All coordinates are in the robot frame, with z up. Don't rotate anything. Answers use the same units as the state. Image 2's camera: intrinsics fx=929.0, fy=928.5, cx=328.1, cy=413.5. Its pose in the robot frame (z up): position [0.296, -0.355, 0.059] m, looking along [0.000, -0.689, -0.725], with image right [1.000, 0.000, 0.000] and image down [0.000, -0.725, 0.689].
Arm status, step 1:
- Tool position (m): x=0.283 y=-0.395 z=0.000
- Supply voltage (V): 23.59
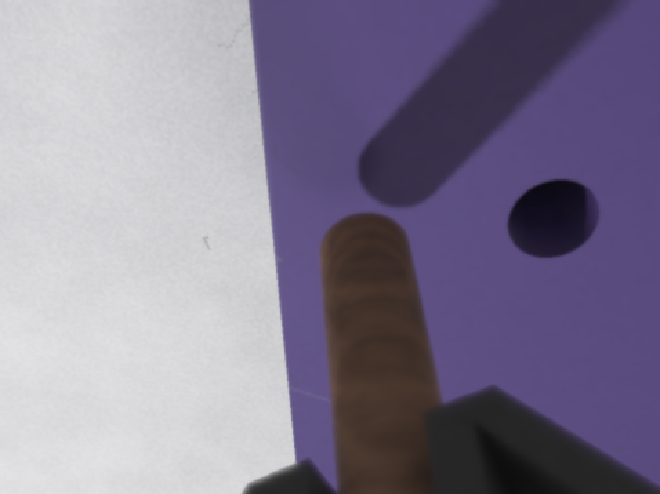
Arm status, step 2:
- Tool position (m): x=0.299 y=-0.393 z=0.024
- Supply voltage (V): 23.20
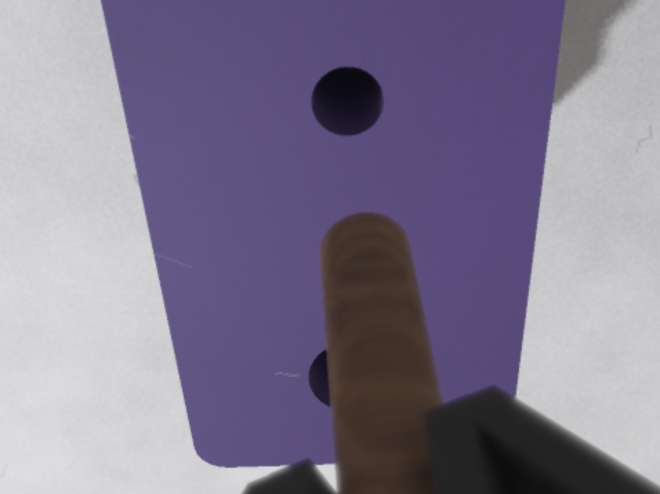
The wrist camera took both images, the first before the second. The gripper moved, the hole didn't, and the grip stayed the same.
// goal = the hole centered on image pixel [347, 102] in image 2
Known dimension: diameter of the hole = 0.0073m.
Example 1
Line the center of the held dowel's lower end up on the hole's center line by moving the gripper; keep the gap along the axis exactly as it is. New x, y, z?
x=0.298 y=-0.395 z=0.024
